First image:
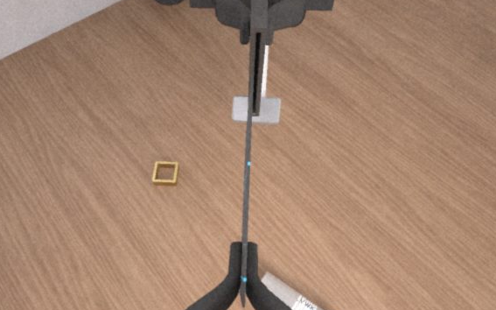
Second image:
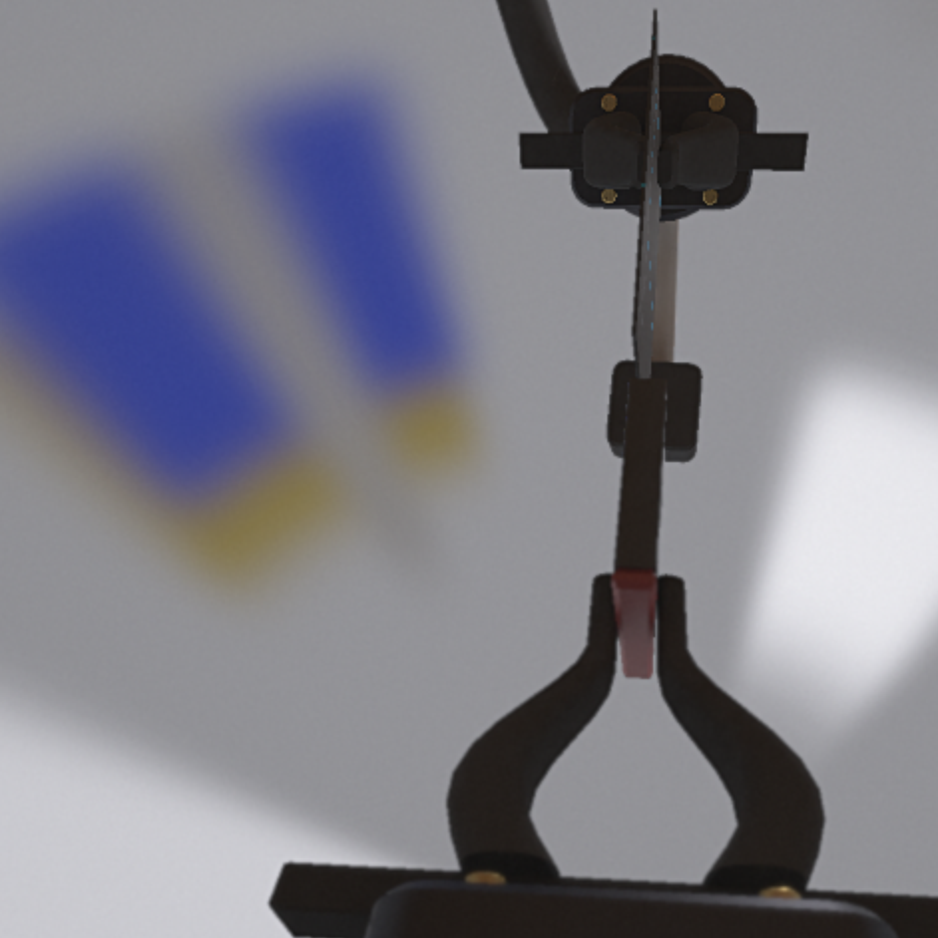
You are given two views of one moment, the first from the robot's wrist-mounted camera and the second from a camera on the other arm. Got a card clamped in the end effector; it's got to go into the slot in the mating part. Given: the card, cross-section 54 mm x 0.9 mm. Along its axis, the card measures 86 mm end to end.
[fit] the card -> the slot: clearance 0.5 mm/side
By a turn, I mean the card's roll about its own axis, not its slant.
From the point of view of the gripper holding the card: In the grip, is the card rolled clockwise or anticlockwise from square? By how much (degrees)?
2° clockwise
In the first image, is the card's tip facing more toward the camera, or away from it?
Away
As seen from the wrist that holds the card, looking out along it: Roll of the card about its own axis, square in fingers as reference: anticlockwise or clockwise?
Clockwise
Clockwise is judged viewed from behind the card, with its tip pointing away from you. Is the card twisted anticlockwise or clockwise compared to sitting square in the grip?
Clockwise
